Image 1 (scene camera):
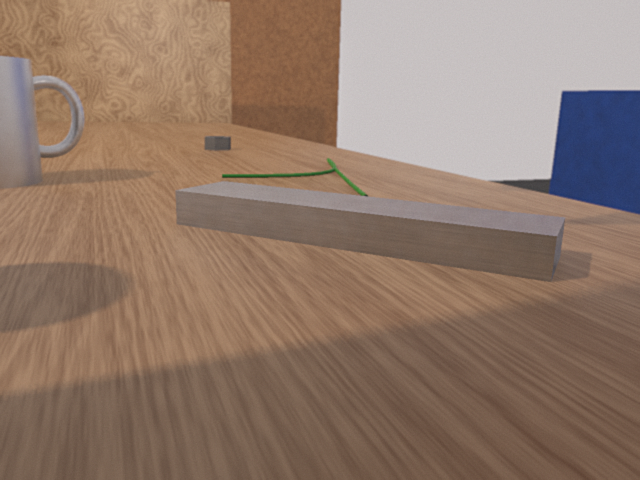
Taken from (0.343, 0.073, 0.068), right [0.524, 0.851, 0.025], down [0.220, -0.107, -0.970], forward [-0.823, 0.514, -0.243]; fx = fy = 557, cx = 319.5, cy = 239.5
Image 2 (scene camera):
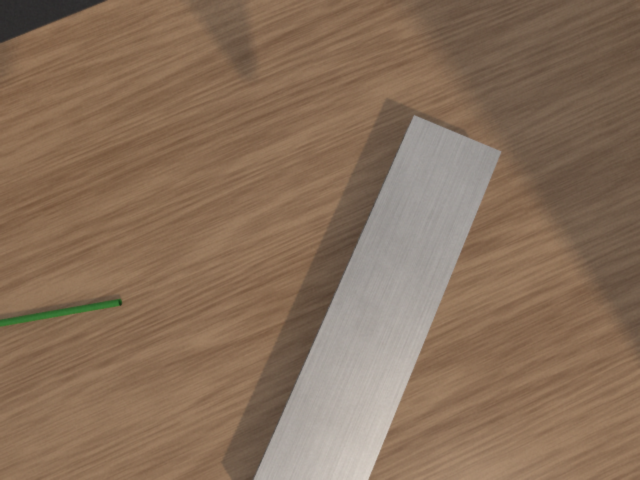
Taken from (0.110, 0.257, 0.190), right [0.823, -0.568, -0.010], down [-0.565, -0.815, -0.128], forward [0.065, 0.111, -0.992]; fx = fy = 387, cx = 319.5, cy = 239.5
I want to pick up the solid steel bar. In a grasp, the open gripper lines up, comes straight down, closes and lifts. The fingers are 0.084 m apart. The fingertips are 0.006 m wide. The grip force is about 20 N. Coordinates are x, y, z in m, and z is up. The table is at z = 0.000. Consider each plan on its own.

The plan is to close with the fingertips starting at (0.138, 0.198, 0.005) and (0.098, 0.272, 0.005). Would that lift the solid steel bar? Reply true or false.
true

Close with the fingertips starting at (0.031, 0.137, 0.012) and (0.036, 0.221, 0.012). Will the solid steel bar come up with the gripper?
No.

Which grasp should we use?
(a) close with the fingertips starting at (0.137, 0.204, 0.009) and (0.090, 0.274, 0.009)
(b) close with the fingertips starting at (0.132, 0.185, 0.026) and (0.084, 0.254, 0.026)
(a)

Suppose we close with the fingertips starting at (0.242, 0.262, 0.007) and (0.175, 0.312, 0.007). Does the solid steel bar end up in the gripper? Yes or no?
No

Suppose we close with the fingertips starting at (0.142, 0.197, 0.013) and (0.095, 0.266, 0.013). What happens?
It's held firmly, and lifts cleanly.
